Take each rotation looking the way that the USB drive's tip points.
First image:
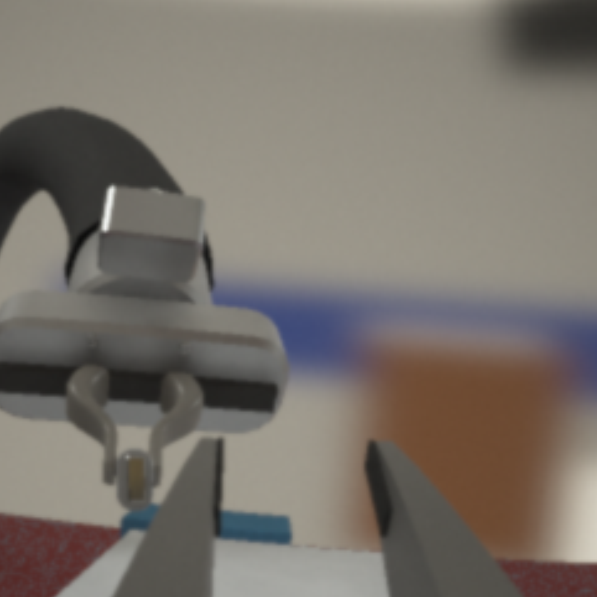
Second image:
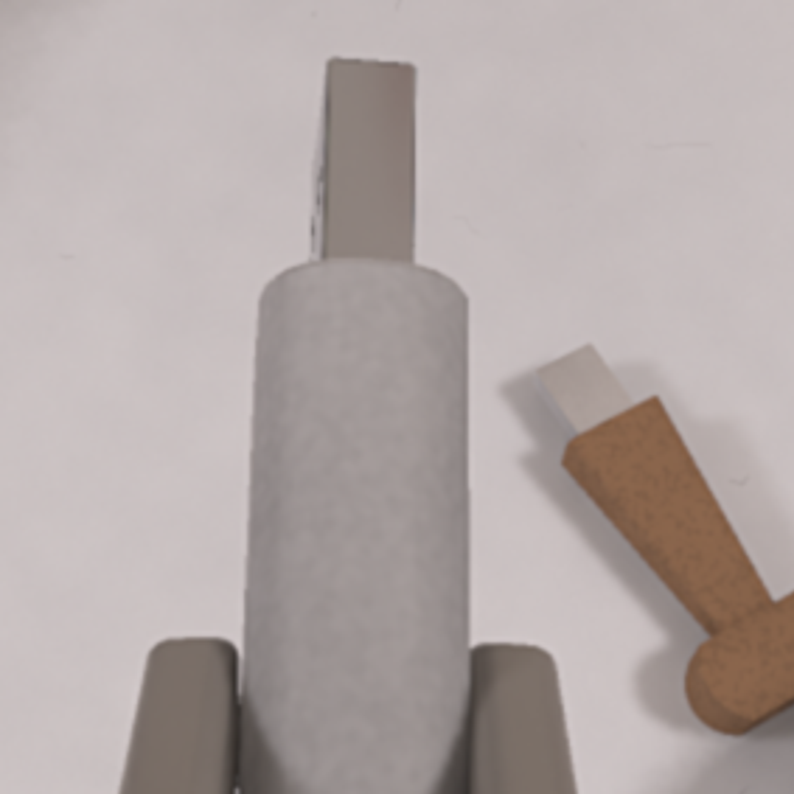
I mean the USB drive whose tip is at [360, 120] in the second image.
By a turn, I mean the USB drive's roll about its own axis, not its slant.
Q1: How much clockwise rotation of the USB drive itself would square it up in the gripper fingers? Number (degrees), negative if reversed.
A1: -5
